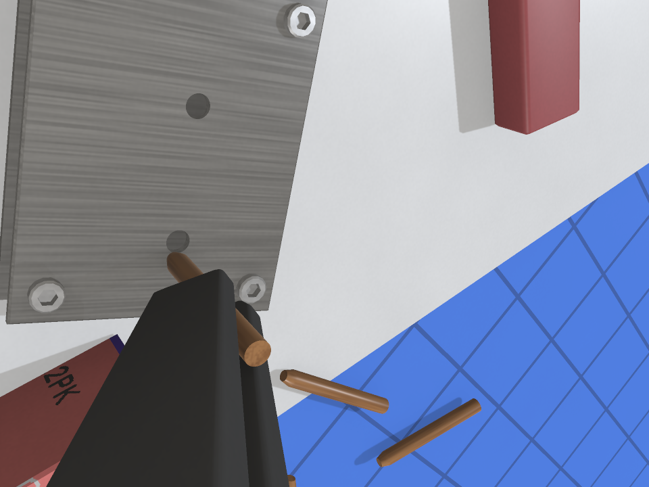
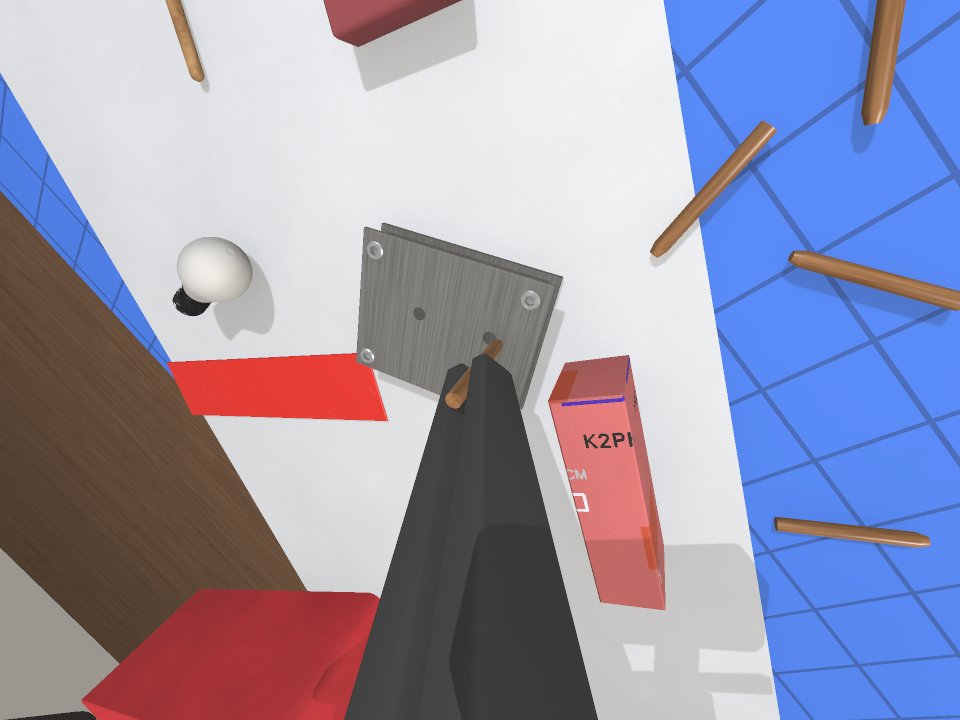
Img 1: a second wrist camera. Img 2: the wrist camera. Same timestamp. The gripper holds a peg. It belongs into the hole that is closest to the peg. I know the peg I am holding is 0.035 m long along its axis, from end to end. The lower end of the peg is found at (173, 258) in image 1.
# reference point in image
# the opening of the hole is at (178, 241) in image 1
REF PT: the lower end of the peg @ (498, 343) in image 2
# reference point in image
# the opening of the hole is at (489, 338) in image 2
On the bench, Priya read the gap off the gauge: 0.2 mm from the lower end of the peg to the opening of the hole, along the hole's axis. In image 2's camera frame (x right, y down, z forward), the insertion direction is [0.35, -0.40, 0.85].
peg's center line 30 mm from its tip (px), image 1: (242, 336)
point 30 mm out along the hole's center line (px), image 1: (251, 312)
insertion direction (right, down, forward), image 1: [-0.53, -0.34, 0.78]
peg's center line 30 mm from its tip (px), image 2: (461, 390)
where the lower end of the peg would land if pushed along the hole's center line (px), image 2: (498, 343)
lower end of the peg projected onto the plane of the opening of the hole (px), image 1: (173, 258)
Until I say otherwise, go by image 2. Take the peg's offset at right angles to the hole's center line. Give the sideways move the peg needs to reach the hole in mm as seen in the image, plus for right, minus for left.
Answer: -3.0 mm
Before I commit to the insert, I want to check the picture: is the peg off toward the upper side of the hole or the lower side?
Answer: It's off toward the lower side in the picture.
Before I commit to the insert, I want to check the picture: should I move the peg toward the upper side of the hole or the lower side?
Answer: Move it toward the upper side in the picture.
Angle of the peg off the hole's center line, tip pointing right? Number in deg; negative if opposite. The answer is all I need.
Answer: -1
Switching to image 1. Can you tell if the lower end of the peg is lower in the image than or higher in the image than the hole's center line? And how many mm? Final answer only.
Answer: lower, 3.0 mm
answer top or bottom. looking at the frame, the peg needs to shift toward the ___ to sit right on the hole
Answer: top
